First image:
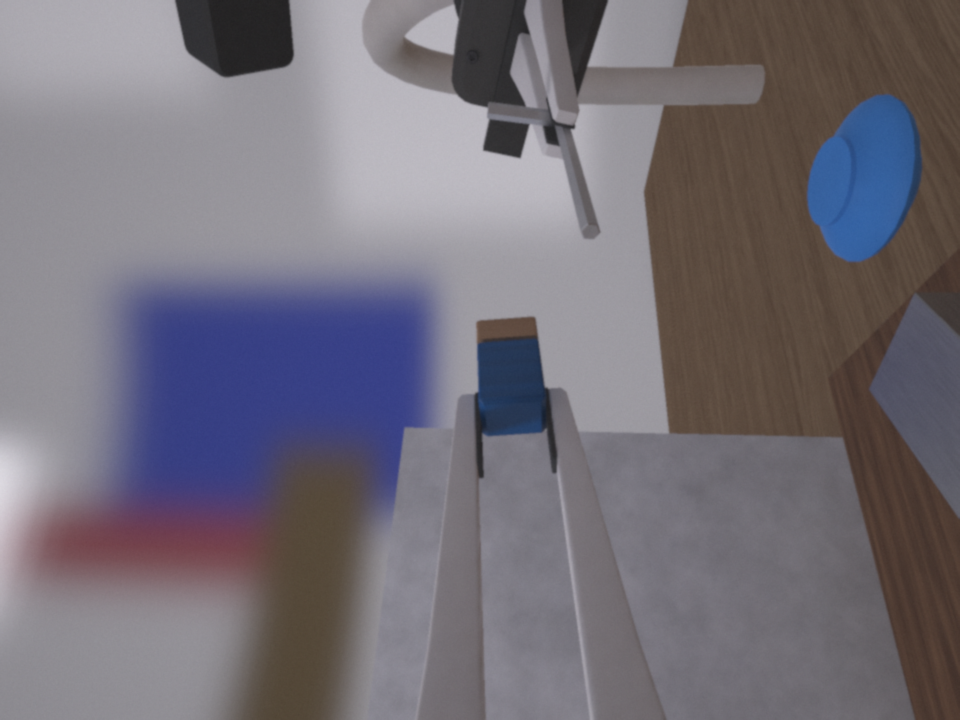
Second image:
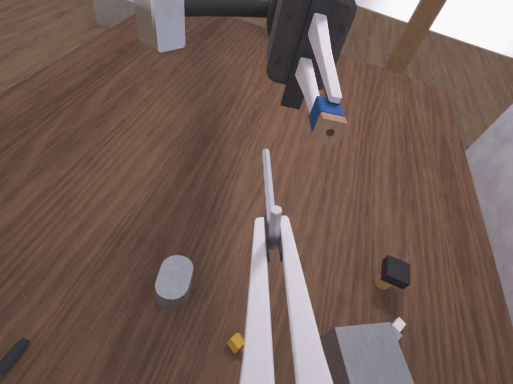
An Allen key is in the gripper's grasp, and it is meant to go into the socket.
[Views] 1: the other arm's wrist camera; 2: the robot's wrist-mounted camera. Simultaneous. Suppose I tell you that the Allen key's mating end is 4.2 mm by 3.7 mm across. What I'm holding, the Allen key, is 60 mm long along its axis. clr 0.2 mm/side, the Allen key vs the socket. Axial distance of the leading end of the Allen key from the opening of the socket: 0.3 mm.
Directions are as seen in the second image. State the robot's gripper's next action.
Swing the Allen key's rear end 3 degrees left and 2 degrees toward the camera, pivoting on its tip. Roll it 12 degrees clockwise, as seen from its rear end. Shift the Allen key 33.2 mm right and 5.6 mm toward the camera. Then guide it straight in.
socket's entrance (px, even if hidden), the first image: (507, 338)
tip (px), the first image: (590, 232)
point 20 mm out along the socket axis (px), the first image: (502, 284)
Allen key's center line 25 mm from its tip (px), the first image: (575, 174)
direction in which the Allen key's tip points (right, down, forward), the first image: [0.01, 0.70, -0.72]
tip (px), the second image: (265, 151)
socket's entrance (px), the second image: (330, 132)
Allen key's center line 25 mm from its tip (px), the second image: (268, 184)
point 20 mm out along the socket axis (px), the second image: (336, 157)
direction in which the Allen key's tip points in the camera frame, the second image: [-0.04, -0.72, 0.69]
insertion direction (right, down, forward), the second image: [0.02, -0.70, 0.71]
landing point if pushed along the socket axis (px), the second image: (265, 150)
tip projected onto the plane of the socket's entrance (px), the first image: (590, 232)
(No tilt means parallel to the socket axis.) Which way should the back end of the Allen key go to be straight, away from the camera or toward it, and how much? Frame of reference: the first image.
Toward the camera, 4 degrees.
